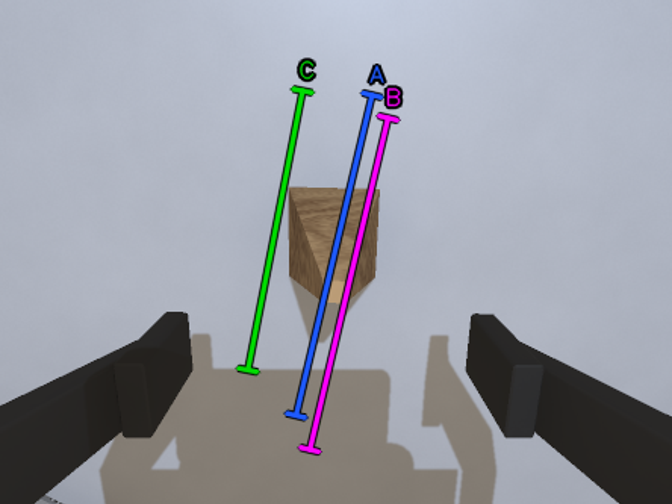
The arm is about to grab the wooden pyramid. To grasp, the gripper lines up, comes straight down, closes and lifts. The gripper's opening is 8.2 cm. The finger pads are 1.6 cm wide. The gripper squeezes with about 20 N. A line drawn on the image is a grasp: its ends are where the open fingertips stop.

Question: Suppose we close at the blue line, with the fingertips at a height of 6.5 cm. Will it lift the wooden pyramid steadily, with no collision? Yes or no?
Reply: Yes
